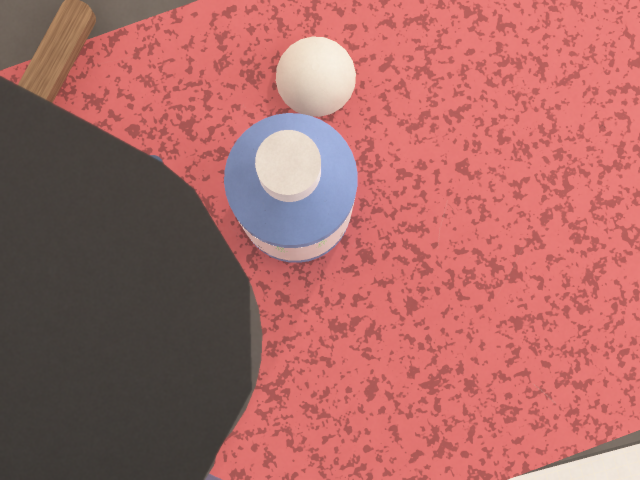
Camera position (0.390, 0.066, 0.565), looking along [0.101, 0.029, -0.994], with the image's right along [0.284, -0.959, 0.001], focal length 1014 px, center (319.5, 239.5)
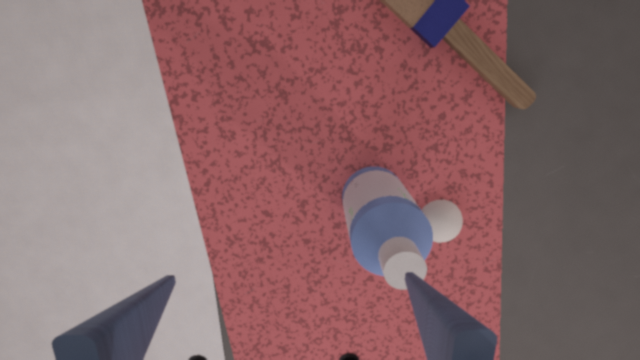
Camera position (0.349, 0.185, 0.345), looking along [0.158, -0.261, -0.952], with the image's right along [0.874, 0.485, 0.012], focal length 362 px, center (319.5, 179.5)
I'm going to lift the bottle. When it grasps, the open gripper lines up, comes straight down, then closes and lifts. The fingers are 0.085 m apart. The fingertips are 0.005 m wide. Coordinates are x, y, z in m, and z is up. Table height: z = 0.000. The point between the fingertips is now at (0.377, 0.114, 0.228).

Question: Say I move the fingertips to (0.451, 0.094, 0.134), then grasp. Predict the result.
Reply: It's held firmly, and lifts cleanly.

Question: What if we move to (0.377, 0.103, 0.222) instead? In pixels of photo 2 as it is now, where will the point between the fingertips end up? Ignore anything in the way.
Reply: (278, 290)

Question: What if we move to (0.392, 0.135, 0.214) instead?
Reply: (350, 234)

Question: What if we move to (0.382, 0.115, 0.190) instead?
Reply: (305, 235)

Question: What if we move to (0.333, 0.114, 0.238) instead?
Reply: (168, 239)

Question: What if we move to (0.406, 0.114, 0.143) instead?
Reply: (341, 218)

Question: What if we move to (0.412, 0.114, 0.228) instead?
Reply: (369, 315)

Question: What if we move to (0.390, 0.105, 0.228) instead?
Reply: (309, 309)

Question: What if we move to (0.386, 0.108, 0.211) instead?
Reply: (303, 275)
